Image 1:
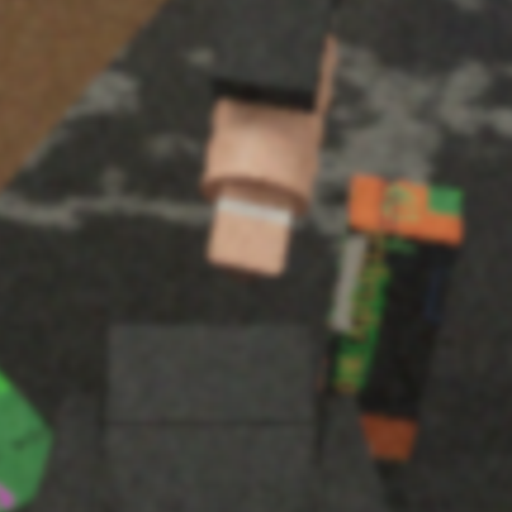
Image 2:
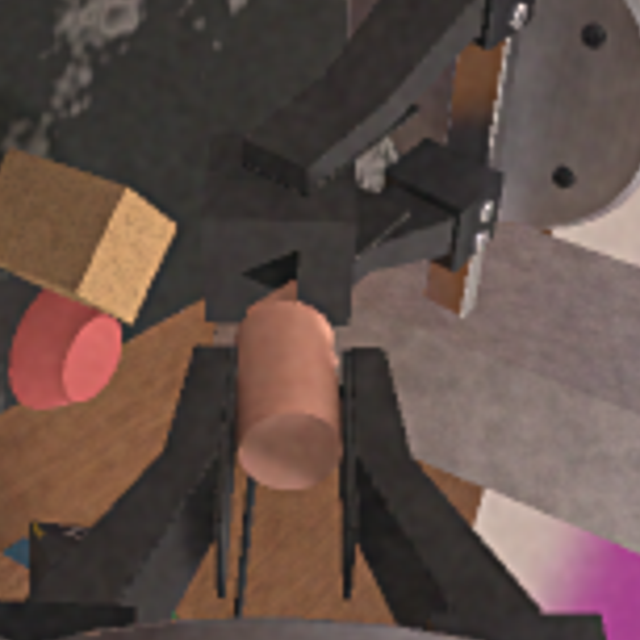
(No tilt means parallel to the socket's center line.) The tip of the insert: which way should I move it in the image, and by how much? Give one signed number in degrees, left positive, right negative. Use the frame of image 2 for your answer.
-3°

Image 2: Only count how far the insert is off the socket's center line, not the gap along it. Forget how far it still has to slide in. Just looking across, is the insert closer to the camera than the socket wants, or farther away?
closer

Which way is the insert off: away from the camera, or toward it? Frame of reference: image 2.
toward

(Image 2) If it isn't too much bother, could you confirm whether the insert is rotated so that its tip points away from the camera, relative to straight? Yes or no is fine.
Yes

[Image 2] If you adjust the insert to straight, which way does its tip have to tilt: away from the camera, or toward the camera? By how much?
Toward the camera, 11 degrees
